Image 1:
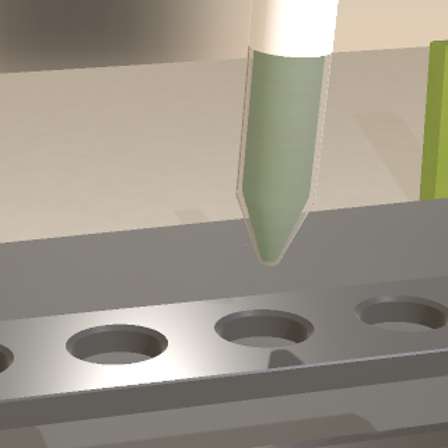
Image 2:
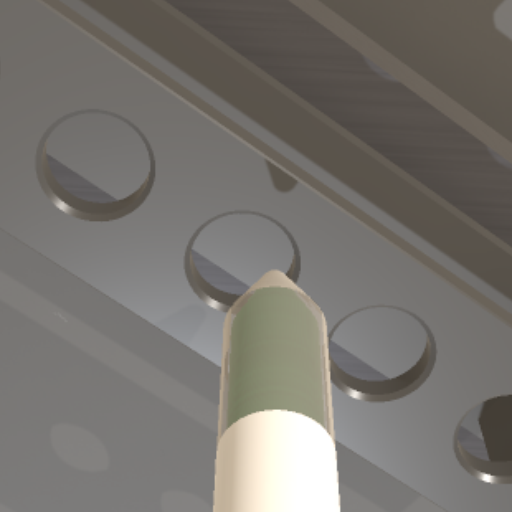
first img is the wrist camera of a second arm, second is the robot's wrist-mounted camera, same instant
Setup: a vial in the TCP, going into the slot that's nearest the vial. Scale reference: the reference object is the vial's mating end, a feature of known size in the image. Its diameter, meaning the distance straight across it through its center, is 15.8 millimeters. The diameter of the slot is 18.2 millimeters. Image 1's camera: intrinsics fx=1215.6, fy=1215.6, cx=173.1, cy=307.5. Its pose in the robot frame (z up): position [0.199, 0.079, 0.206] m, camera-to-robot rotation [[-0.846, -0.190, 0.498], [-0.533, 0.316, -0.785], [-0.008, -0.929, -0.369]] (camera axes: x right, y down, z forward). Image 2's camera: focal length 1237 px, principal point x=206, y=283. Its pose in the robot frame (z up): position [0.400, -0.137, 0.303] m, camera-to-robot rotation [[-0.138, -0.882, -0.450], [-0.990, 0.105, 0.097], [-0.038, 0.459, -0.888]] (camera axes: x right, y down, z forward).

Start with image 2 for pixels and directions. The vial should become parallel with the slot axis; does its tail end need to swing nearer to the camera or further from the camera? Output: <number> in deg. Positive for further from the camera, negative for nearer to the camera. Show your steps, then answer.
If it were straight, the vial would be seen about 27° from end-on
It's seen about 32° from end-on
Its tail end leans 32 - 27 = 5° further from the camera, so its tip points nearer to the camera
=> -5
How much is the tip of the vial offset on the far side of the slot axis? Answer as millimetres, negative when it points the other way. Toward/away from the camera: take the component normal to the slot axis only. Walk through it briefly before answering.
Image 2: tip at x=274, y=280, slot at x=242, y=263
Image 1: tip at x=268, y=262, slot at x=264, y=327
Let g be the gap along the axis, d the offset away from image 2's camera, and s the offset to the right in image 2
s ≈ 5.4 mm
In image 2 it looks 2.5 mm out along the axis: 0.45 g + 0.89 d - 0.03 s = 2.5
In image 1 it looks 13.4 mm out along the axis: 0.92 g - 0.22 d + 0.32 s = 13.4
Solving: g = 12.0 mm, d = -3.1 mm
=> -3.1
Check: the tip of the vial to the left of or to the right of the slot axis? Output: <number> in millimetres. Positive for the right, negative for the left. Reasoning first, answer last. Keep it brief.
Tip at x=274, y=280, slot at x=242, y=263
Gap along the axis ≈ 11.9 mm
Pushed straight in, it lands at x=273, y=248
Its miss has a component of 31.4 px to the right
Scale that way ≈ 5.82 px/mm
Offset = 31.4 / 5.82 = 5.4 mm
=> 5.4
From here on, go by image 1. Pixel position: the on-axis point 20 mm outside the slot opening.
x=266, y=233
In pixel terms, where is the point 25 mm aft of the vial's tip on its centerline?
x=280, y=143
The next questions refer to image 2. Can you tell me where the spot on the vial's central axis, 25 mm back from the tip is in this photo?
x=275, y=372
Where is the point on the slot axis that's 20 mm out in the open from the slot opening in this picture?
x=240, y=320
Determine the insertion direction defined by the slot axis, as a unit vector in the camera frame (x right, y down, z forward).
[0.04, -0.46, 0.89]
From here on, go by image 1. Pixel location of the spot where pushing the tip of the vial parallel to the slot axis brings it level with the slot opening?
x=267, y=316
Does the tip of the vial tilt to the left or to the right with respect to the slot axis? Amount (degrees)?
4° left
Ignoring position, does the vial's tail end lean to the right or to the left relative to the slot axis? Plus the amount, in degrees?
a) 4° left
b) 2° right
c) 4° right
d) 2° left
c
